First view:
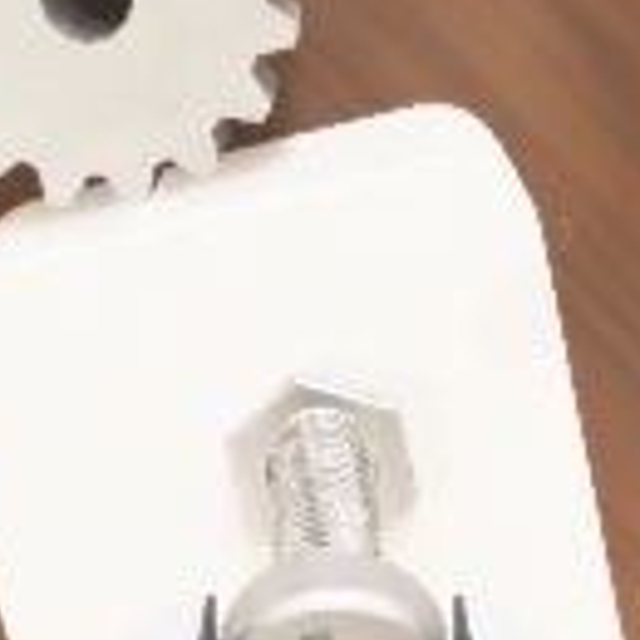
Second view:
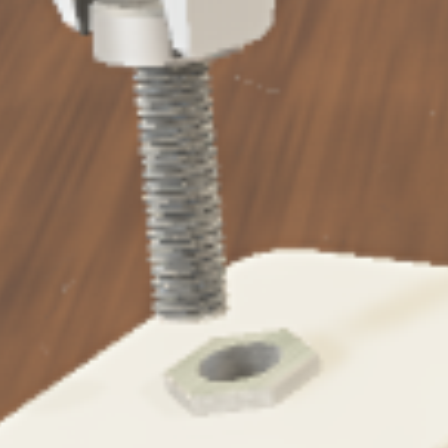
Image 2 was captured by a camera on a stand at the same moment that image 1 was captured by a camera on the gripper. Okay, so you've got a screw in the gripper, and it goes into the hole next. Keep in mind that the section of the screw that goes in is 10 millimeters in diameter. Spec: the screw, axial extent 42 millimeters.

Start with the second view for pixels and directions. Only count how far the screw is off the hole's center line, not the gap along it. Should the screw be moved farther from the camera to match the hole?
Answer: Yes
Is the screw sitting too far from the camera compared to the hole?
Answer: No
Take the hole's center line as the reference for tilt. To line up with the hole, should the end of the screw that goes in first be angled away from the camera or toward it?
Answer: away
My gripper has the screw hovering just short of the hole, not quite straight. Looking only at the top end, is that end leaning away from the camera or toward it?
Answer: Away from the camera.
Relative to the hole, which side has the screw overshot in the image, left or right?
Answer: Left
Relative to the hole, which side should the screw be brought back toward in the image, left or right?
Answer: Right
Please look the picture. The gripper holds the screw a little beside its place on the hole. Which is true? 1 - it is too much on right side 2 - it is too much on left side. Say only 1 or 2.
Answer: 2
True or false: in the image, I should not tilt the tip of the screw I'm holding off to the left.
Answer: True
